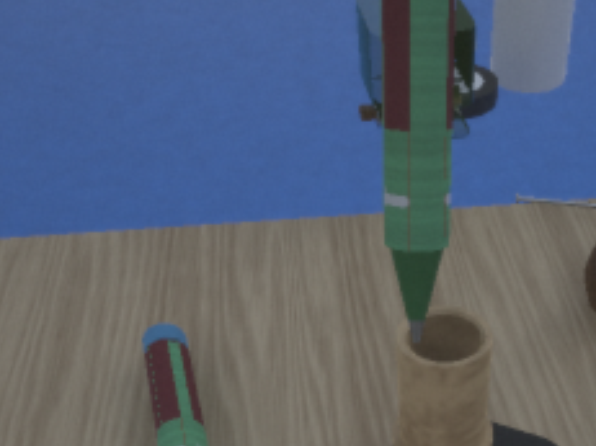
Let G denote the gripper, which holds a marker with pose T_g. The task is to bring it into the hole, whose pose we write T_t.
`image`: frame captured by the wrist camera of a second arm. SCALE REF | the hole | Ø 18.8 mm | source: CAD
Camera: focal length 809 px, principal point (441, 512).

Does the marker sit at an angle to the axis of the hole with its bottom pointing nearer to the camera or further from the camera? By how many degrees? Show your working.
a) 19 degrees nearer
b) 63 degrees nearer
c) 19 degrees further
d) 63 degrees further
If it were straight, the marker would be seen about 51° from end-on
It's seen about 70° from end-on
Its top leans 70 - 51 = 19° further from the camera, so its bottom points nearer to the camera
Answer: a
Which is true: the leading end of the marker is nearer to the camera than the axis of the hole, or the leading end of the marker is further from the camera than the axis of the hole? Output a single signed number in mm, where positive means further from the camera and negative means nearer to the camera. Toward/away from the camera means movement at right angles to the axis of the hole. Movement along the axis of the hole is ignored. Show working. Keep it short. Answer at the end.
Bottom at (416, 341), hole at (444, 335)
Gap along the axis ≈ 2.9 mm
Pushed straight in, it lands at (416, 351)
Its miss has a component of 16.5 px nearer to the camera
Scale that way ≈ 2.61 px/mm
Offset = 16.5 / 2.61 = 6.3 mm
Answer: -6.3
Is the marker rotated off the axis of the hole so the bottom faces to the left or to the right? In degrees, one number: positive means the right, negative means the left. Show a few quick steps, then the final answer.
Bottom at (416, 341)
50 mm back along its center line: (417, 108)
If it were straight, that would be at (412, 133)
The difference has a component of 3.5 px to the right
At about 5.03 px/mm, that's 3.5 / 5.03 = 0.7 mm
Its top leans asin(0.7 / 50) = 1° that way, so its bottom points to the left
Answer: -1
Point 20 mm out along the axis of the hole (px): (445, 264)
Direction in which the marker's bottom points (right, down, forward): [-0.02, 0.85, 0.52]
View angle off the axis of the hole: 52 degrees
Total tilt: 19 degrees
